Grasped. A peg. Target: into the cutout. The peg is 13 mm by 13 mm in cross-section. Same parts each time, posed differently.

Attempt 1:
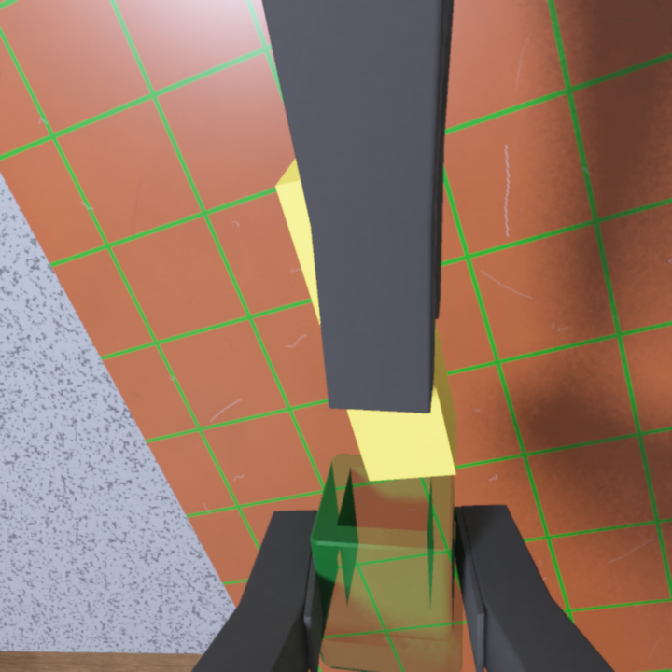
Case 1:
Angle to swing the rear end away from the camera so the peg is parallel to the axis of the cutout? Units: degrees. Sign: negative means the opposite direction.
2
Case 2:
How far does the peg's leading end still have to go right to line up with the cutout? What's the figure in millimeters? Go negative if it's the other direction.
-5.1
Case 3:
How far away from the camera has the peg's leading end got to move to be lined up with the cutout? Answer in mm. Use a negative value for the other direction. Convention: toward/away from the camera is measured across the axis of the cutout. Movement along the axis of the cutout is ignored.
0.8
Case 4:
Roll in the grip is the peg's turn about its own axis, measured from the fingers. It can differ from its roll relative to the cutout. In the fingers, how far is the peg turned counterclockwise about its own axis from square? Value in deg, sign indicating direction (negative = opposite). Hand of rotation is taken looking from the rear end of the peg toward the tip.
0
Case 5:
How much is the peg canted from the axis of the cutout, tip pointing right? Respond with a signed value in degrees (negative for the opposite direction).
9
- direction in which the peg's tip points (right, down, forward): [0.26, 0.84, 0.49]

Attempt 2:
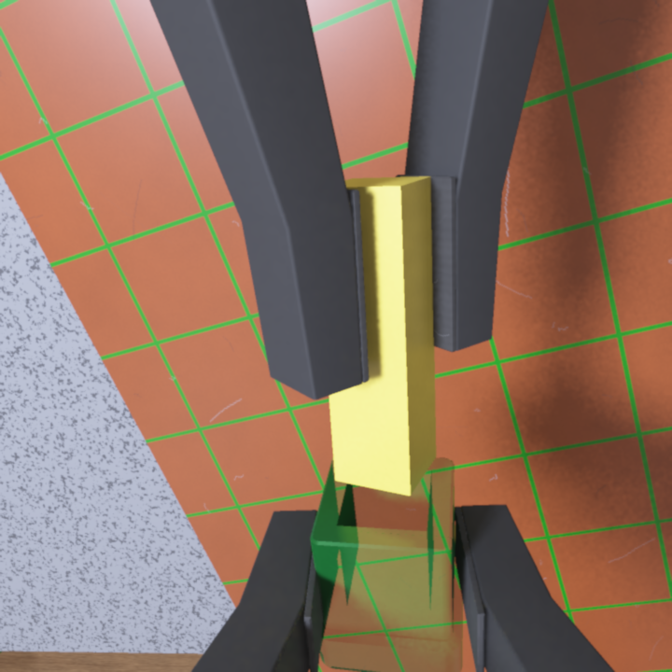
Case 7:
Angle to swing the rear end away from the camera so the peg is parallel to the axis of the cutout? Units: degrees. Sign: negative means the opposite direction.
-10
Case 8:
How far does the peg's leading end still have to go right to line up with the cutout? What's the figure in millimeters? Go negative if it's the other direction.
-0.5
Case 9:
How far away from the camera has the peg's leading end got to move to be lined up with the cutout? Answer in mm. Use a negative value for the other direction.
-2.9
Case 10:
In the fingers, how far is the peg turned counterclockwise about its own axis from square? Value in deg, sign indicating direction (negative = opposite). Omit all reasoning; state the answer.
28
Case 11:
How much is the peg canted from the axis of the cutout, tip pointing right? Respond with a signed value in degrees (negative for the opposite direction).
-2
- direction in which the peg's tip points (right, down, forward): [0.06, 0.95, 0.31]

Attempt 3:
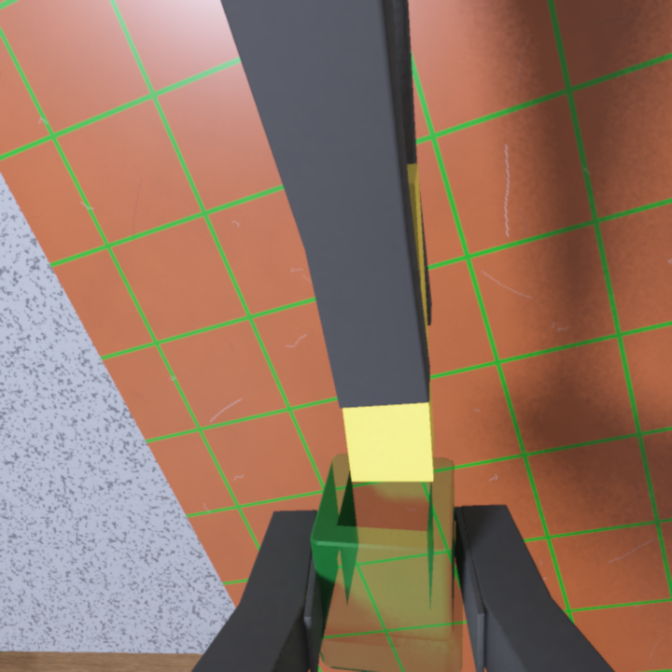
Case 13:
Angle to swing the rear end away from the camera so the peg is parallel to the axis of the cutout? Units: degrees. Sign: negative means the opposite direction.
-3
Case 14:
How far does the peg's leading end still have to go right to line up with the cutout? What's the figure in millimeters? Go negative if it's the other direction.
-1.9
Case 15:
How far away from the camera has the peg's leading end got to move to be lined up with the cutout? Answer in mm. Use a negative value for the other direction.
-4.3
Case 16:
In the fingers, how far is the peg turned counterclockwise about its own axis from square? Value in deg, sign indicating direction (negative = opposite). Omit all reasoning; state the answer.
0
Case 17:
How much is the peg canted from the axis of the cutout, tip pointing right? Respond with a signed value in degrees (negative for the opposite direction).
1
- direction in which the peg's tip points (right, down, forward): [0.11, 0.90, 0.42]

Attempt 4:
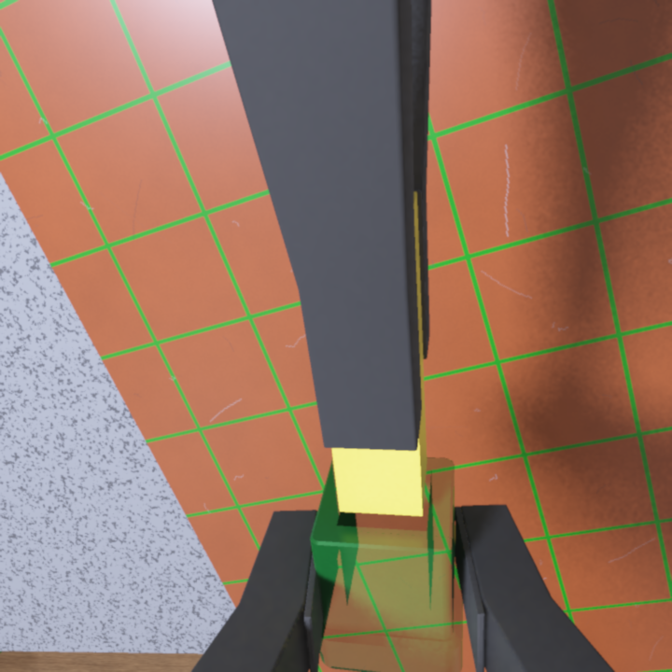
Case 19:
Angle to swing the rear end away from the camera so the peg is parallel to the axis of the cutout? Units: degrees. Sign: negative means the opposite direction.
0
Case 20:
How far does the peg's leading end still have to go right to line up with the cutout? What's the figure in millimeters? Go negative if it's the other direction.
0.0
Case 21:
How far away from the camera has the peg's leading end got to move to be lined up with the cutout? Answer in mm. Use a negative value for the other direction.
0.0
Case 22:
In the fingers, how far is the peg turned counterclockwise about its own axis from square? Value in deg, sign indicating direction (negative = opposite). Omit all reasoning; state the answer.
0
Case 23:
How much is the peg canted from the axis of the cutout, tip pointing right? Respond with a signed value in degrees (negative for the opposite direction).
0
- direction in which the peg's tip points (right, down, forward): [0.10, 0.88, 0.47]

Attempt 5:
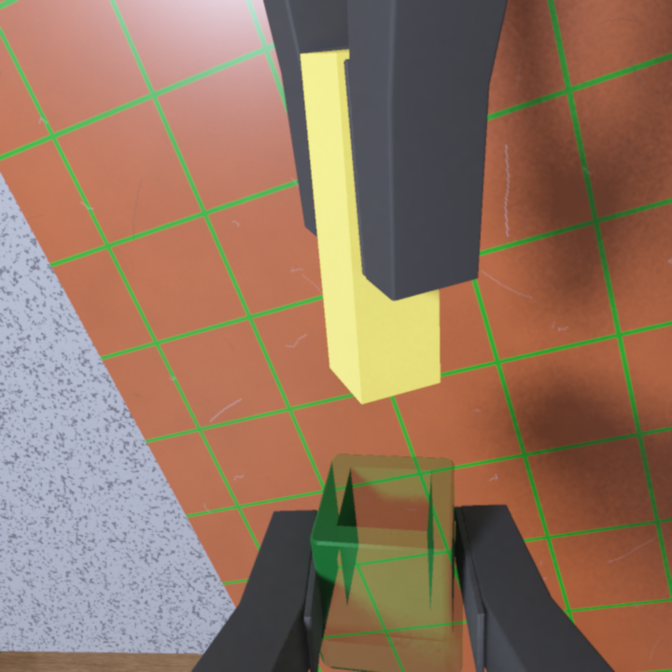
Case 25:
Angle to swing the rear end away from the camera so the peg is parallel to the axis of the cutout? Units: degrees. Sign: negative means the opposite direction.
-3
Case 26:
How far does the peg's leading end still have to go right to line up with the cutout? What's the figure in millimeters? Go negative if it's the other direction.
-1.0
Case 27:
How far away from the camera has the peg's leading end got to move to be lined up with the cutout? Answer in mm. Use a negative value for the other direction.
-4.8
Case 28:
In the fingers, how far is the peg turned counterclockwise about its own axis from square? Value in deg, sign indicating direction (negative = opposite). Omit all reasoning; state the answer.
0
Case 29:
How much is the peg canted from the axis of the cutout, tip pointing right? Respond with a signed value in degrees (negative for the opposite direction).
-1
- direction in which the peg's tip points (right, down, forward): [0.08, 0.90, 0.42]
